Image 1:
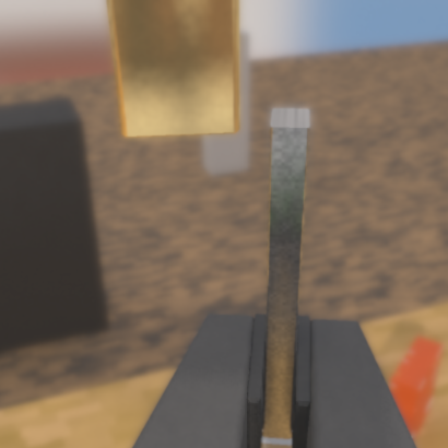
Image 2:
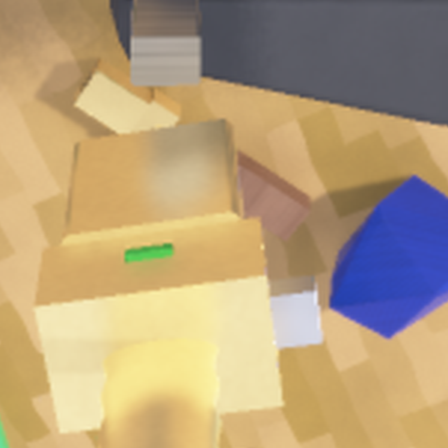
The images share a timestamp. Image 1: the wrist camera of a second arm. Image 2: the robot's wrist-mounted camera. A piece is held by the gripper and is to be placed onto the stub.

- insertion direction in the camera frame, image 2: [0.09, -0.50, 0.86]

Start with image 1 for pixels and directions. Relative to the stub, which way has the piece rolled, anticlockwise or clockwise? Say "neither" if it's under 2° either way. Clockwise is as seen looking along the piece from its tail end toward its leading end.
anticlockwise
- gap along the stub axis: 0.2 mm

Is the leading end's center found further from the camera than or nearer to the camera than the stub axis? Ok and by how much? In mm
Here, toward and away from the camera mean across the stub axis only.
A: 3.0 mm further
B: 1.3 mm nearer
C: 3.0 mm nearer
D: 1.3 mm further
D

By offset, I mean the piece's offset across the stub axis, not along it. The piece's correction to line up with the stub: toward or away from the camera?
Toward
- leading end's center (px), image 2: (161, 193)
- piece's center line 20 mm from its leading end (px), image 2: (160, 299)
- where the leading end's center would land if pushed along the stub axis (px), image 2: (161, 192)
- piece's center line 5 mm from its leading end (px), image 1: (178, 65)
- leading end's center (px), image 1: (181, 113)
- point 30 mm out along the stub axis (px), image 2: (164, 210)
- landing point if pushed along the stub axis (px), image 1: (181, 114)
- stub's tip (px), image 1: (290, 117)
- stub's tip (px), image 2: (165, 61)

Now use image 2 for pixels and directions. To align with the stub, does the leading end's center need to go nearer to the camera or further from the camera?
nearer
